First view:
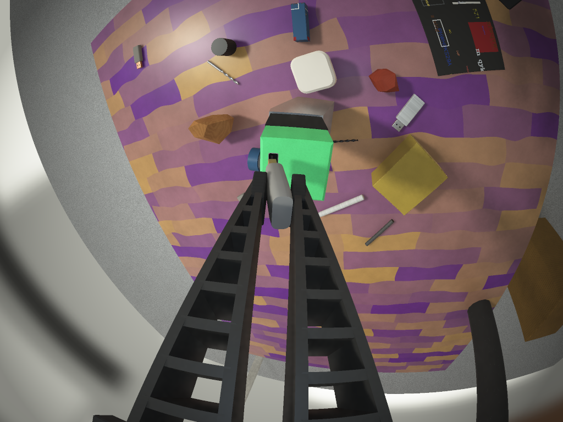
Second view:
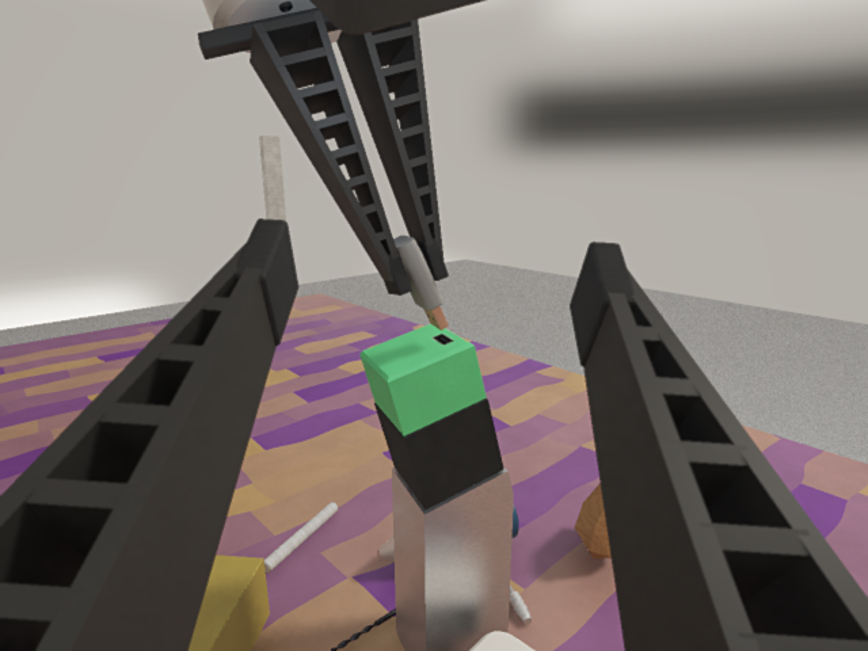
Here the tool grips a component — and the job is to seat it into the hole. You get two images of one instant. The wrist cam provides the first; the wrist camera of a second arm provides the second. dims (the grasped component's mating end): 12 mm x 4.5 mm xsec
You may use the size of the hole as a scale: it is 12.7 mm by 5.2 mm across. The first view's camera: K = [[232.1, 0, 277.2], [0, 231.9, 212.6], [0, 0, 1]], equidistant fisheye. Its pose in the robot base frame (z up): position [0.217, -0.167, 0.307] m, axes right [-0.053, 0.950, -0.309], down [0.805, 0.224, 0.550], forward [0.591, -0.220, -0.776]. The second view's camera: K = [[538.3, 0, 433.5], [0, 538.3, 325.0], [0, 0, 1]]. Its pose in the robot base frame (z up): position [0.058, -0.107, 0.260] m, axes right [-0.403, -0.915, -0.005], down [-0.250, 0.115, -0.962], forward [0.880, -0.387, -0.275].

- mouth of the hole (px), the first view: (273, 163)
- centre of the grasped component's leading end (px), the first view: (271, 168)
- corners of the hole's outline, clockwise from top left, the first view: (269, 153), (277, 153), (277, 173), (268, 172)
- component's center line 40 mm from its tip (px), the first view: (280, 208)
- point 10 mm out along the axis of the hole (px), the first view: (271, 170)
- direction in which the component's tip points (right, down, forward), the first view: [-0.12, -0.59, 0.80]
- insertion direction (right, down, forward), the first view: [0.06, -0.59, 0.81]
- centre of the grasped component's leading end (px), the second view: (439, 325)
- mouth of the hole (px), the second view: (442, 339)
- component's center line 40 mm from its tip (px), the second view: (403, 248)
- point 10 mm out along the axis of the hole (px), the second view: (437, 319)
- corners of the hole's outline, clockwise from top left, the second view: (432, 337), (441, 333), (453, 341), (443, 345)
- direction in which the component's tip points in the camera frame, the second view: [0.39, 0.82, 0.42]
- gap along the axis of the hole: 7.1 mm
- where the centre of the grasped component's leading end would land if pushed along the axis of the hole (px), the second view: (443, 339)
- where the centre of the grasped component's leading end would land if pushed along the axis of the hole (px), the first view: (272, 163)

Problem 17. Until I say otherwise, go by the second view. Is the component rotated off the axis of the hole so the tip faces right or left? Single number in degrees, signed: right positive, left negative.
9.9

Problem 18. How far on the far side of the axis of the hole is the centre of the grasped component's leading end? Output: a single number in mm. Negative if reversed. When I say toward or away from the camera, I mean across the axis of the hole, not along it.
0.2

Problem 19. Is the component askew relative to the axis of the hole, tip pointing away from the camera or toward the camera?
away

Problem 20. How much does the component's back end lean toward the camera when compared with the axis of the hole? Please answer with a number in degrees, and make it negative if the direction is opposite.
3.7
